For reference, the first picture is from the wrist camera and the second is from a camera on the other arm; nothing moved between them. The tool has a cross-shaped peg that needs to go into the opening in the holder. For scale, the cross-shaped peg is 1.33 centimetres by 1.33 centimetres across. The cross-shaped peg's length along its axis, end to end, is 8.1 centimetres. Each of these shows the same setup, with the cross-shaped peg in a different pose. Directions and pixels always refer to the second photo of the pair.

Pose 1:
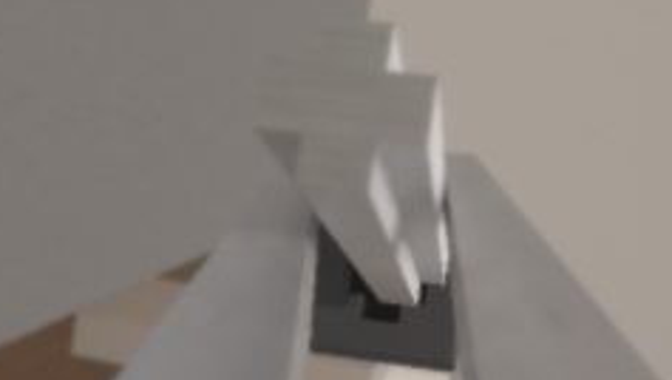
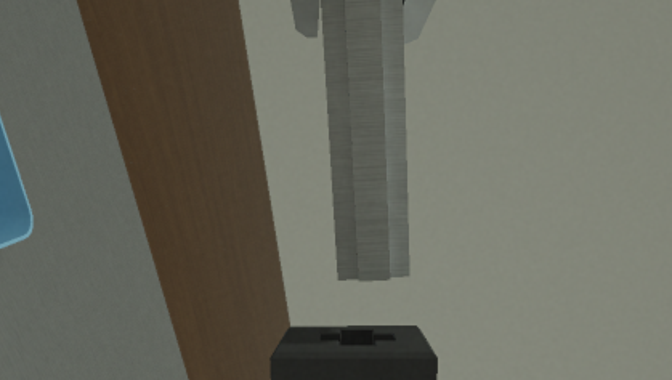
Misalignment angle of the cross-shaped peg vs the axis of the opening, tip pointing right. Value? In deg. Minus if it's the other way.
3.0
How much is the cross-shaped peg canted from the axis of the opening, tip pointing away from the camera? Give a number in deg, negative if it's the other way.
-0.2
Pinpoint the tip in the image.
x=373, y=277

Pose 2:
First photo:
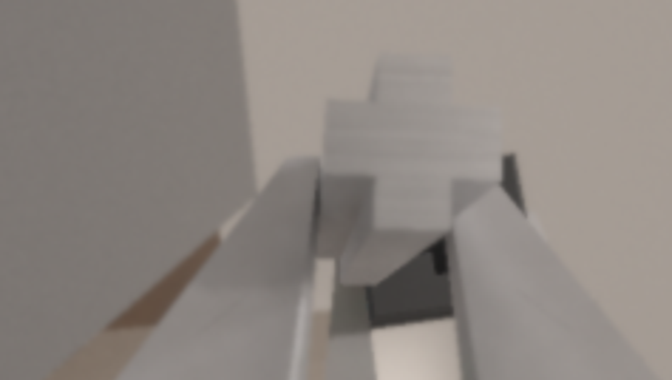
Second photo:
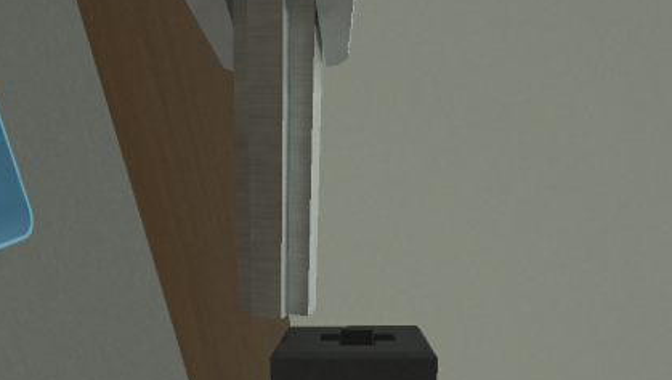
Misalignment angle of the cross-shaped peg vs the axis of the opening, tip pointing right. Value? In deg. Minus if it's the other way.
-2.7
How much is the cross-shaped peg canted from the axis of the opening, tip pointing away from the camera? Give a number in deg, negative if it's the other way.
3.0
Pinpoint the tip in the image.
x=277, y=310

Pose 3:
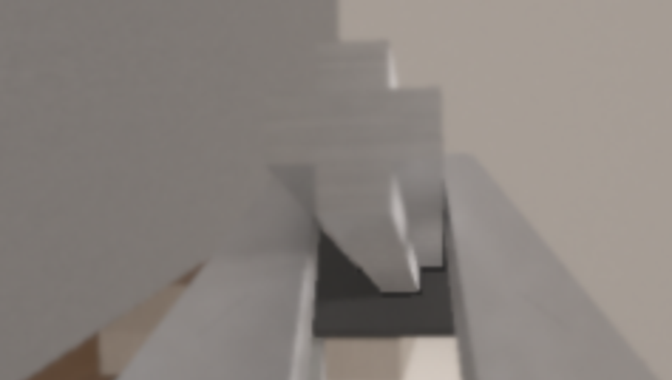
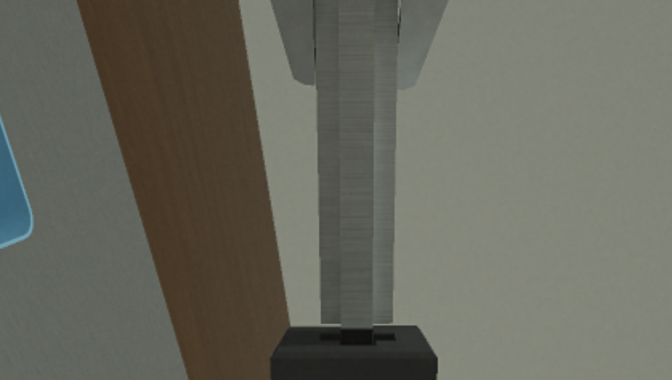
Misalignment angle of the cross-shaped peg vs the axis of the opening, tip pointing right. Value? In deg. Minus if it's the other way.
0.1
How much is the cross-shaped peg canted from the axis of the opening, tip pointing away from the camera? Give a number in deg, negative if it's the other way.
0.0
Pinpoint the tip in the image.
x=356, y=320

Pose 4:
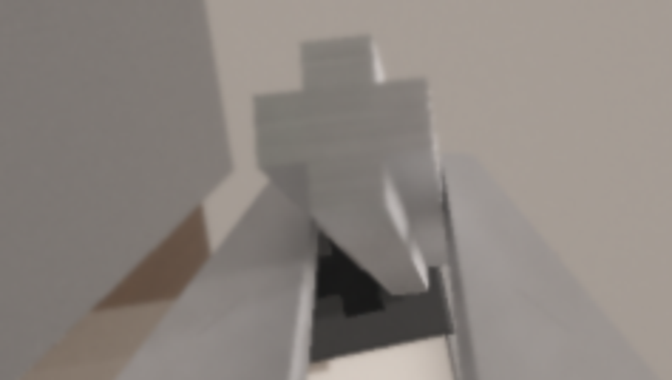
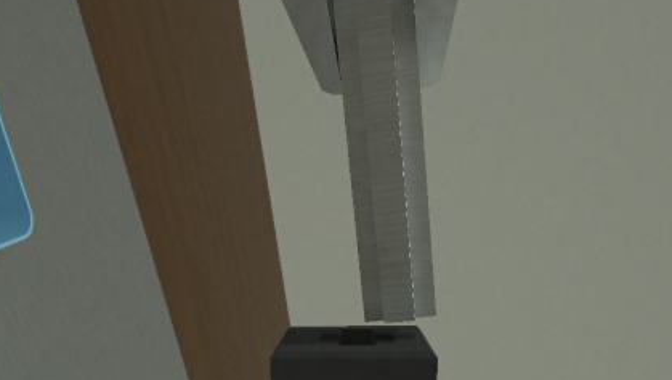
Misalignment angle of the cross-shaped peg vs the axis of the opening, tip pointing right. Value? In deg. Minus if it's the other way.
5.9
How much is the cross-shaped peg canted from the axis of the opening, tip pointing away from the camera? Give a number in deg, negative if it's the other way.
-2.8
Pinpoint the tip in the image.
x=400, y=317
